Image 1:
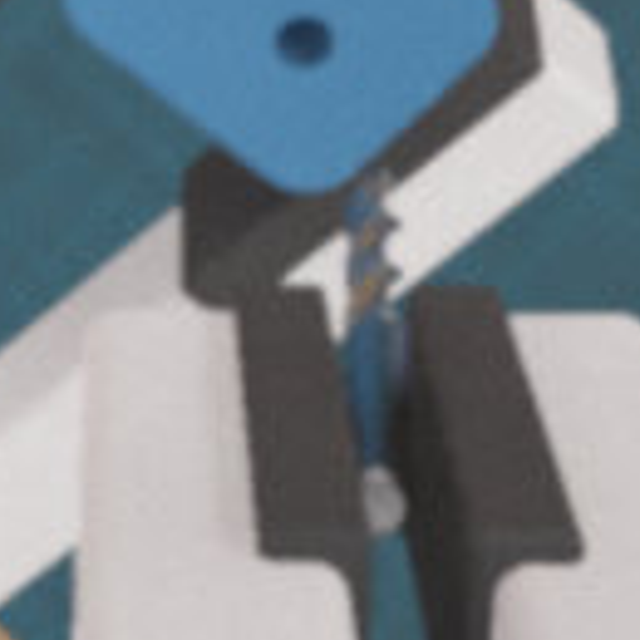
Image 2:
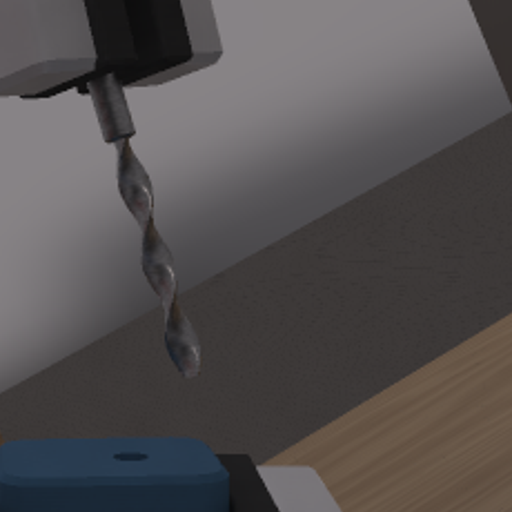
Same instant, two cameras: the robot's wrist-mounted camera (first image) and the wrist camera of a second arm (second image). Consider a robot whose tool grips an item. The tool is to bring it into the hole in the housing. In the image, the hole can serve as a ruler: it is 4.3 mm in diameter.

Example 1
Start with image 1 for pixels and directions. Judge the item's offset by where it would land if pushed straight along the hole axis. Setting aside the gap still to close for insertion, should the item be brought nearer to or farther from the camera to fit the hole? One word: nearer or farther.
nearer

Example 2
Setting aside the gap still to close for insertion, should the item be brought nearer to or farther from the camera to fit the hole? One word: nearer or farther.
nearer

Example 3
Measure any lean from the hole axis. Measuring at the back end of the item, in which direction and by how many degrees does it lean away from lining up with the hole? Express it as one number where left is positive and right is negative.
+4°

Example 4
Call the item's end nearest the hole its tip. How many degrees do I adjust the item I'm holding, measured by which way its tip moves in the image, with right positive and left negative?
-4°

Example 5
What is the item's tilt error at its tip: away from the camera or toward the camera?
The tip is off by 16° away from the camera.

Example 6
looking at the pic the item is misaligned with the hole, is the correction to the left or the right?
to the left

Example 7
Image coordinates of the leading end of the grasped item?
(374, 194)

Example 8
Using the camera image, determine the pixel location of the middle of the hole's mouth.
(304, 42)

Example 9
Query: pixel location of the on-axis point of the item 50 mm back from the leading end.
(374, 485)

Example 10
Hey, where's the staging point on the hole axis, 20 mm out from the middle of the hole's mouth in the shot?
(338, 196)

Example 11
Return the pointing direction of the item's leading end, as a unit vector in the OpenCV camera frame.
[0.08, -0.19, 0.98]

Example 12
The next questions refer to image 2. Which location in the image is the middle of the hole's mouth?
(130, 456)

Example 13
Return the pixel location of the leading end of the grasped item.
(191, 375)

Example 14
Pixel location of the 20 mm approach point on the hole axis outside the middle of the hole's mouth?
(129, 291)

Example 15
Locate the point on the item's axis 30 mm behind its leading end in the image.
(118, 132)

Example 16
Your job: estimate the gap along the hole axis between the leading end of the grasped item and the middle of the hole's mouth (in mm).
10 mm

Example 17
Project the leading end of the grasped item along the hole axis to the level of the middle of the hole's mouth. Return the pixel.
(192, 459)

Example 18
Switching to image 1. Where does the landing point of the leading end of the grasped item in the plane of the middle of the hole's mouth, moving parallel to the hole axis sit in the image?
(355, 117)

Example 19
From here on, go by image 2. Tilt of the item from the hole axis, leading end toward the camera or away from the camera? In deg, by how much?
toward, 4°

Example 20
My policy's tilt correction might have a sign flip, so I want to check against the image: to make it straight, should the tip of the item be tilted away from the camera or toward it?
The tip should be tilted away from the camera.
